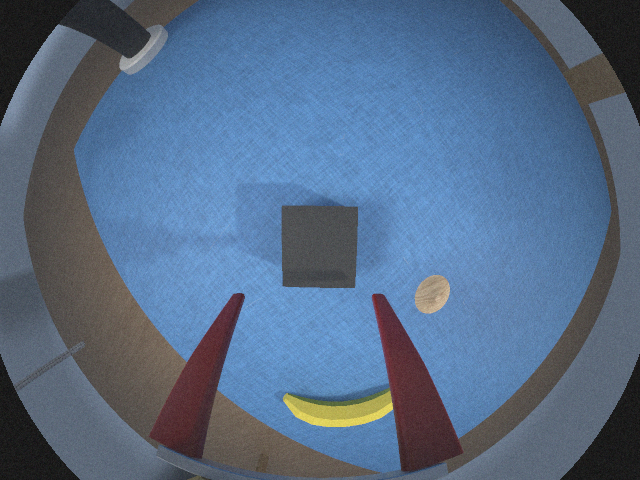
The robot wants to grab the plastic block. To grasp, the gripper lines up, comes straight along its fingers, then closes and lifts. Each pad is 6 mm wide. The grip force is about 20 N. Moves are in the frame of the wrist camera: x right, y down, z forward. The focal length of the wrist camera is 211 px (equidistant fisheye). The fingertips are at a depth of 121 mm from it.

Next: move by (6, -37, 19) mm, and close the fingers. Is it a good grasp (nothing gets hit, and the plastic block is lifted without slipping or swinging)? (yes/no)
yes
